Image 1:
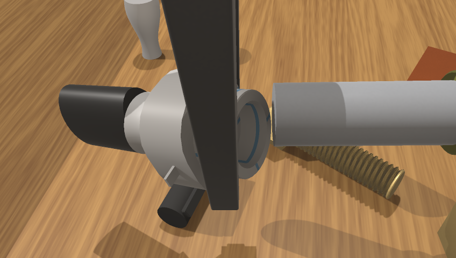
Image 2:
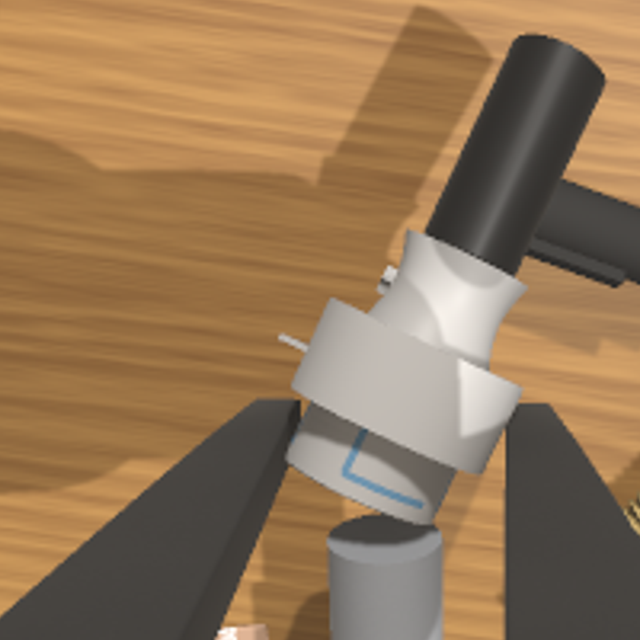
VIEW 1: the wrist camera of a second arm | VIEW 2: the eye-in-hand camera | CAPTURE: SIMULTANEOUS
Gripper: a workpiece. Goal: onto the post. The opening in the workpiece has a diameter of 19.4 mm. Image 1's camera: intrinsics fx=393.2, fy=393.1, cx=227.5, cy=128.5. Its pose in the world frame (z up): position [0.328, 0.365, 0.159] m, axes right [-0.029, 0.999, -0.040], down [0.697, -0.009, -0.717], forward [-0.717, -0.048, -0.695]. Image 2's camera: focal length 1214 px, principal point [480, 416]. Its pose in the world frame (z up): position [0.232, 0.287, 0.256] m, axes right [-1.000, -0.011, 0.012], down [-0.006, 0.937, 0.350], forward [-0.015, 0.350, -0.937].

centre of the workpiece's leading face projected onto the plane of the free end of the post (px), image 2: [359, 527]

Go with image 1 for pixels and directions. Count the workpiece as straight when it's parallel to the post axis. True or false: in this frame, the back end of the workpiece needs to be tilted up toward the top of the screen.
False

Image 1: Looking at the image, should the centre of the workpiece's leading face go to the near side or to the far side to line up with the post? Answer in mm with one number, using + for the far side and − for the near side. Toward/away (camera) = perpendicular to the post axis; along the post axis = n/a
+0.6
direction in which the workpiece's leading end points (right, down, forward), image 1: [0.84, 0.09, -0.53]
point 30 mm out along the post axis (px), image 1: [169, 115]
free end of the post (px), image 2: [384, 537]
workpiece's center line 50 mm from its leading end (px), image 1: [127, 120]

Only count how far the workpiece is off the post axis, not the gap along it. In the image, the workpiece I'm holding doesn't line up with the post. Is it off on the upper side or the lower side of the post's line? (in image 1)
lower
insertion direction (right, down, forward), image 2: [-0.01, 0.94, 0.35]
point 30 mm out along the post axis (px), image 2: [381, 356]
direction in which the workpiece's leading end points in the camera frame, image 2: [-0.43, 0.90, 0.04]
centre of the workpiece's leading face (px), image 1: [251, 134]
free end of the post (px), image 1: [273, 114]
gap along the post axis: 6.4 mm
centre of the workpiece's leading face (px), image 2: [358, 490]
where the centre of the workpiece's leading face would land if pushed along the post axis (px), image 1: [274, 134]
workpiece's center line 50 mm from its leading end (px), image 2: [493, 203]

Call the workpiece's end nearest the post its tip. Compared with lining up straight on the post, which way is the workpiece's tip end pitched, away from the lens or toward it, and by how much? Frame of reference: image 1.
Toward the lens, 30°

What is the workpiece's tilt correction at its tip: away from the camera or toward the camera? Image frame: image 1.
The tip needs 30° away from the camera.

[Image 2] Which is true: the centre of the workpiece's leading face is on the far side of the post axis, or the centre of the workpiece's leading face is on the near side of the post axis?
far side

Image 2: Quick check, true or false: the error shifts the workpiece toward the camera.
False
